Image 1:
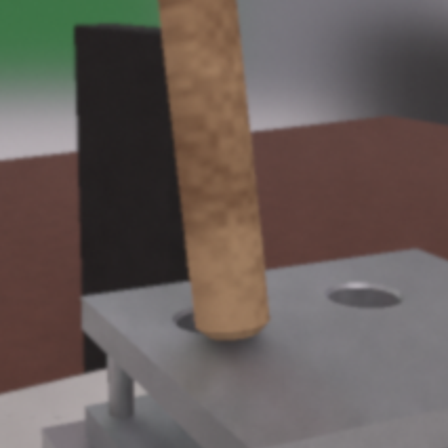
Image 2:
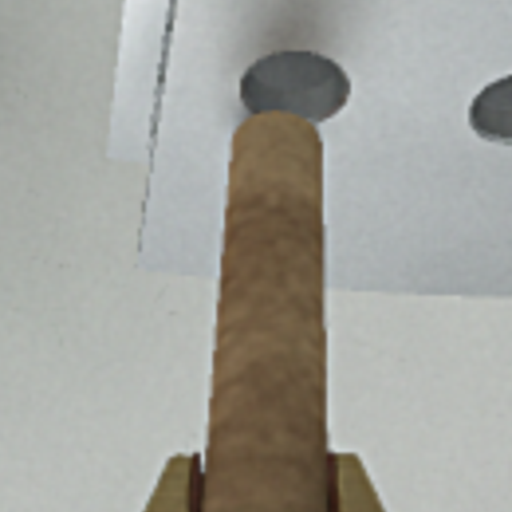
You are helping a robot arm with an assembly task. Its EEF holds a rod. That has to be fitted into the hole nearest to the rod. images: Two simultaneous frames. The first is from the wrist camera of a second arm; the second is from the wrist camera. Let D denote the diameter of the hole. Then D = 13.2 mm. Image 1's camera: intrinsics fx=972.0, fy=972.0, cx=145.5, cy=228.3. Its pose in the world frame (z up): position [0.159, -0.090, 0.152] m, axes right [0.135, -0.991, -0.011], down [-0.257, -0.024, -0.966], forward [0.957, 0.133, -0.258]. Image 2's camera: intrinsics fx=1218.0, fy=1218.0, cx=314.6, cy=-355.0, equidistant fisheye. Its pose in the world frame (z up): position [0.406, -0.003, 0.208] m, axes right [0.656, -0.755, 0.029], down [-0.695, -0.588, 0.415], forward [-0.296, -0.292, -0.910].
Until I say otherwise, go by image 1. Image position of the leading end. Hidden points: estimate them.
(233, 332)
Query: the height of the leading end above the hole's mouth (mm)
0.9 mm
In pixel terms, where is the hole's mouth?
(214, 319)
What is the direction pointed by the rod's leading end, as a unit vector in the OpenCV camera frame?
[0.12, 0.98, 0.13]
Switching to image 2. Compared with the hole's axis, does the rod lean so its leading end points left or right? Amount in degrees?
Right, 1.3°
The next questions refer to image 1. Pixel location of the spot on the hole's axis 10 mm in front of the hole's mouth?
(214, 264)
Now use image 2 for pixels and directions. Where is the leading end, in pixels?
(276, 138)
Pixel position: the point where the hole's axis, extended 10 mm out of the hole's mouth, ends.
(296, 145)
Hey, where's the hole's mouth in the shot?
(294, 90)
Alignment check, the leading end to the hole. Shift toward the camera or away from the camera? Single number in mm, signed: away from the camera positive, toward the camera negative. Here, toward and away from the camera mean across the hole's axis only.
-8.7
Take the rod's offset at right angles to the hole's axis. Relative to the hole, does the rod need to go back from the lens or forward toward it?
Forward toward the lens, 8.7 mm.
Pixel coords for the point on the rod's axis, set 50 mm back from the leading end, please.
(267, 423)
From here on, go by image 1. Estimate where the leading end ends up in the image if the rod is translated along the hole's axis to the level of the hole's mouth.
(233, 337)
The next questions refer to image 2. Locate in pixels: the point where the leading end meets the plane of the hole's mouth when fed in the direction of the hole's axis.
(276, 134)
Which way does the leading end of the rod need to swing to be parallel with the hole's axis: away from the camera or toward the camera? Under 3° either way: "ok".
Toward
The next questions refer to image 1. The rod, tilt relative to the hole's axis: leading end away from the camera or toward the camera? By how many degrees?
Toward, 6.7°
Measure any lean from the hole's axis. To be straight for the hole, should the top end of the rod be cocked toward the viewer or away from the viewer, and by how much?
Toward the viewer, 6.7°
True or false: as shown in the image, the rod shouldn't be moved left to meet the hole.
False
